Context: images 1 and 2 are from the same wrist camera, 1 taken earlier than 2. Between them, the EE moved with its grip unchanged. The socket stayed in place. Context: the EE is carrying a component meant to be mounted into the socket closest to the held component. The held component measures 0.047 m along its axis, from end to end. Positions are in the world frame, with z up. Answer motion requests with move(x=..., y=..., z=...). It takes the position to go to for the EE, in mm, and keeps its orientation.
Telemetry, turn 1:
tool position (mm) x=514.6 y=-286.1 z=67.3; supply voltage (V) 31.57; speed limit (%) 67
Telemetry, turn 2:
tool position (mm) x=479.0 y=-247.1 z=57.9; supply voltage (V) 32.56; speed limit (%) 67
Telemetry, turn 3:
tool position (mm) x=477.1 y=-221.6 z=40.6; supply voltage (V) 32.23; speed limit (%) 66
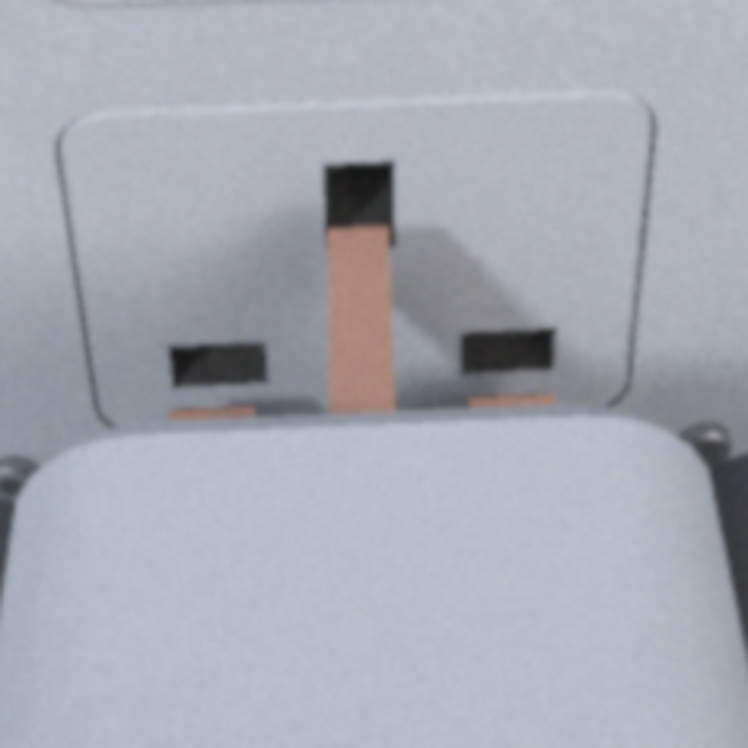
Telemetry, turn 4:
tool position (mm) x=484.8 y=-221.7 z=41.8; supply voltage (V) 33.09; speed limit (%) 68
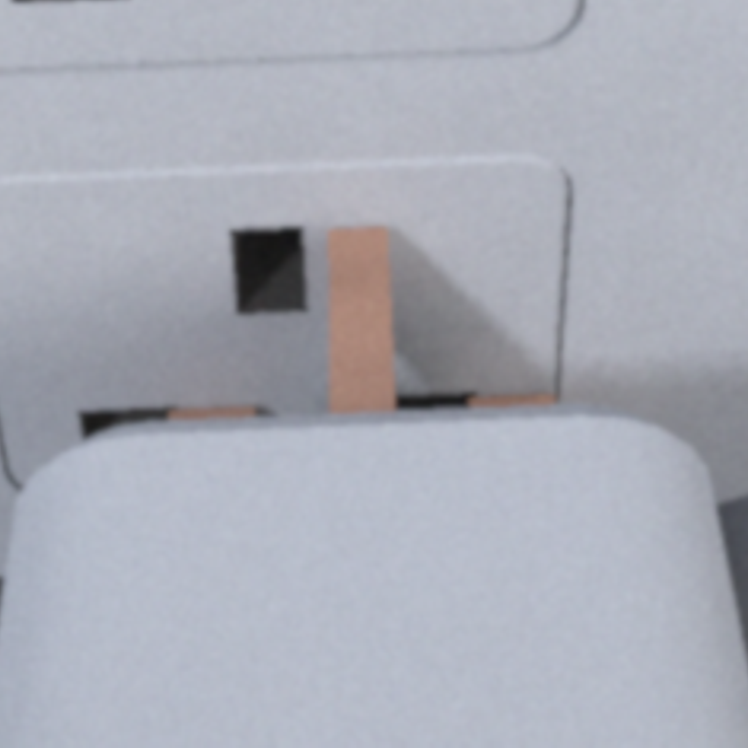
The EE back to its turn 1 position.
move(x=514.6, y=-286.1, z=67.3)
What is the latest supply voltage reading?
33.09 V
